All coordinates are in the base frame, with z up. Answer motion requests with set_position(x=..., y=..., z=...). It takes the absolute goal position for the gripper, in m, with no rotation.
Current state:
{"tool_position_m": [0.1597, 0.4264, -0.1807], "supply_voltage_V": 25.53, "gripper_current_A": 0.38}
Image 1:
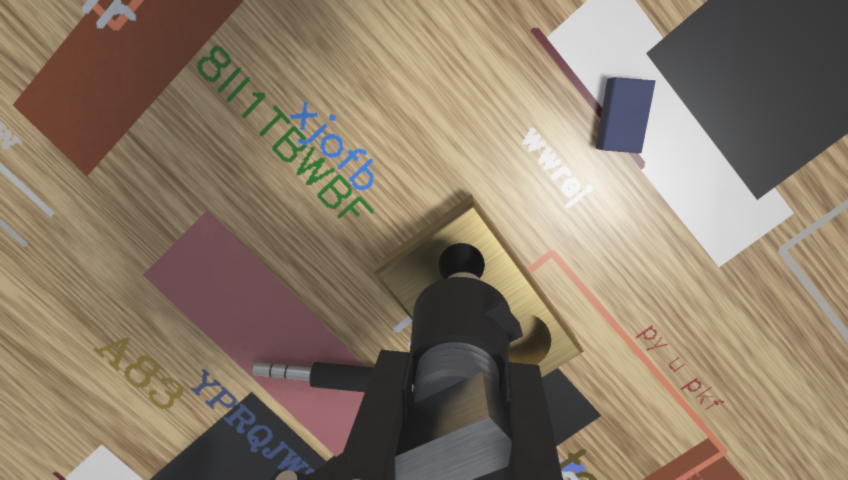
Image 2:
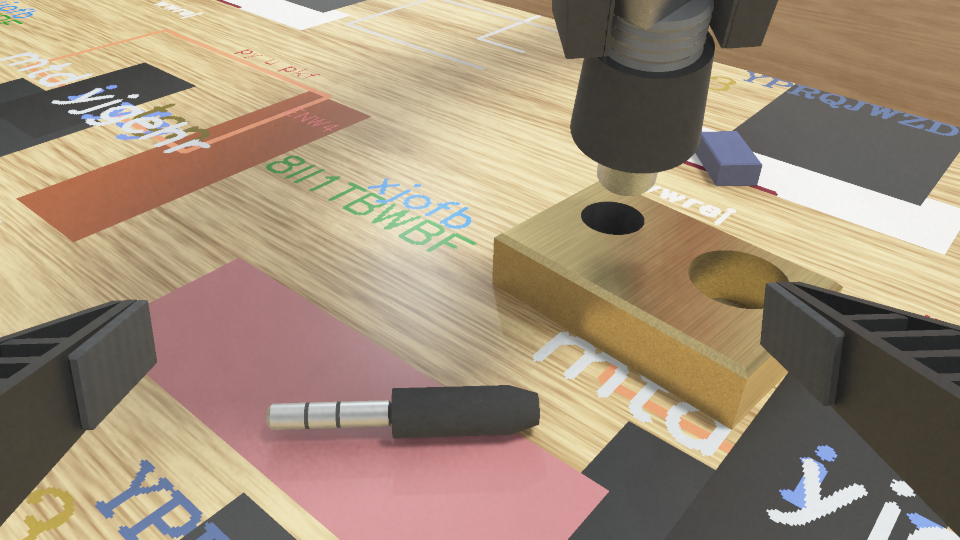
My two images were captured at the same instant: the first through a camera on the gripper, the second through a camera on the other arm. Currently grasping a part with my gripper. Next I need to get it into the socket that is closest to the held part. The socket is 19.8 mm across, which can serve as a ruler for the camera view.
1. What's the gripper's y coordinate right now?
0.4264 m
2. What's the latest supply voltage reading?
25.53 V
